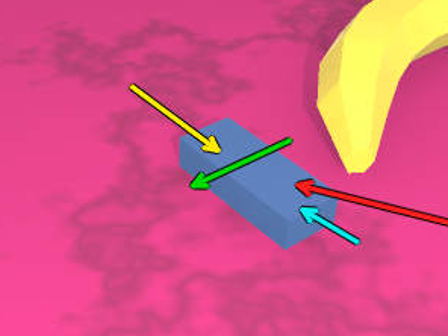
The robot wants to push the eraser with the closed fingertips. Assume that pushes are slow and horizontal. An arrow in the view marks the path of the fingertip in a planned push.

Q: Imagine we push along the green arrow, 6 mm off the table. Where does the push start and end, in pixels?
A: From [289, 140] to [193, 185]

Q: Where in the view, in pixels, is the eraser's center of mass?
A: [254, 179]

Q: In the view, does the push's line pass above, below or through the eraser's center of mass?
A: Above it

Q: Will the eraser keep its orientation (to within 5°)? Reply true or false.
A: false
